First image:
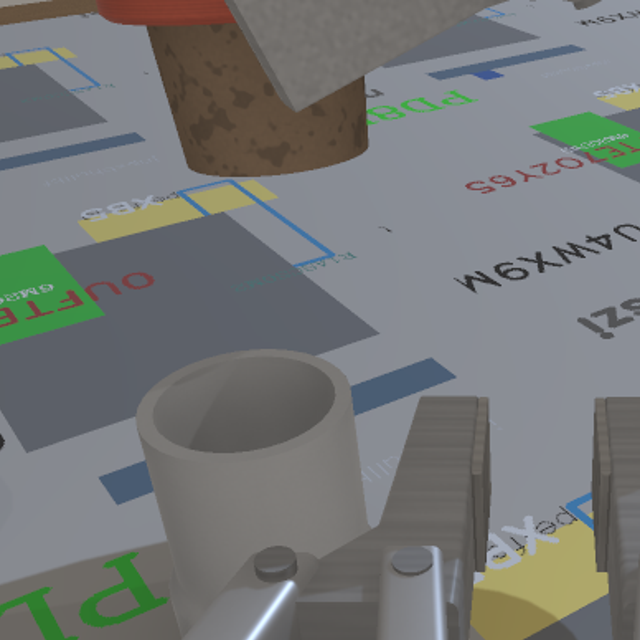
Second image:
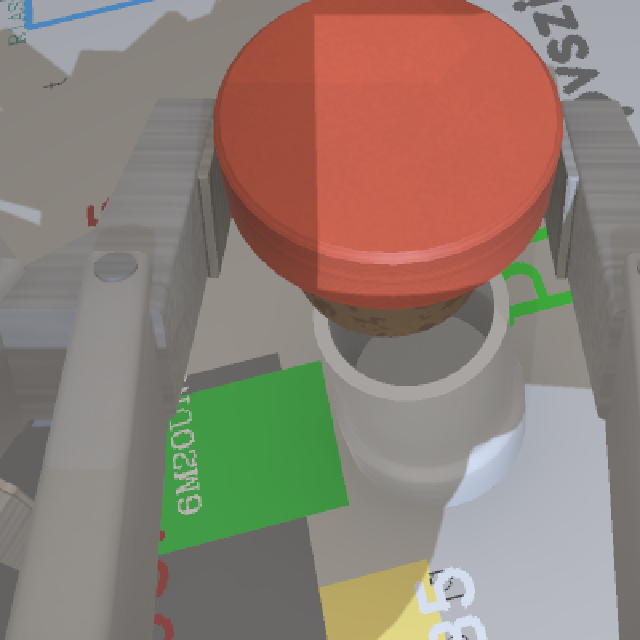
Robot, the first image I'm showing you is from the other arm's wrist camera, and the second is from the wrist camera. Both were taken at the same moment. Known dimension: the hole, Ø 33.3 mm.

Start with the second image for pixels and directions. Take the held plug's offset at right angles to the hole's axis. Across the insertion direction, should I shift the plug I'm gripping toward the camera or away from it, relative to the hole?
I should shift it away from the camera.
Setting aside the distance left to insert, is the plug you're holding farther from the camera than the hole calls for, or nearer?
Nearer
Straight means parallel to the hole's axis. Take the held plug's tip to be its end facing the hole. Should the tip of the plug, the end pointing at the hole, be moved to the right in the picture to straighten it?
Yes
